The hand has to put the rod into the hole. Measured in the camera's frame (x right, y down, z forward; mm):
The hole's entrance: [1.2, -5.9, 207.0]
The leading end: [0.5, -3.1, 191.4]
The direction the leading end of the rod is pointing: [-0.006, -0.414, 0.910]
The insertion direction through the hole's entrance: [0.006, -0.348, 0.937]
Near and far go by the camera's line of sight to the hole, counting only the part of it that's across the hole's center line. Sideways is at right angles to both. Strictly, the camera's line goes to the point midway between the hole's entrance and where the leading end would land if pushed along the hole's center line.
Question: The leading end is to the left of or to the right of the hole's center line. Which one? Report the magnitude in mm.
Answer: Left, 1 mm
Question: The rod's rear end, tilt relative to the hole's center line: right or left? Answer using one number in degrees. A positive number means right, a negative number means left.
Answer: 0.7
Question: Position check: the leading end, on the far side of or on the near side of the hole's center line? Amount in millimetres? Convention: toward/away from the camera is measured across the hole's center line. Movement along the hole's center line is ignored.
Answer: Near side, 3 mm
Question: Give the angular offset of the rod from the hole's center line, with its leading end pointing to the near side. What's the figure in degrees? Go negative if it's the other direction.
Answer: 4.1
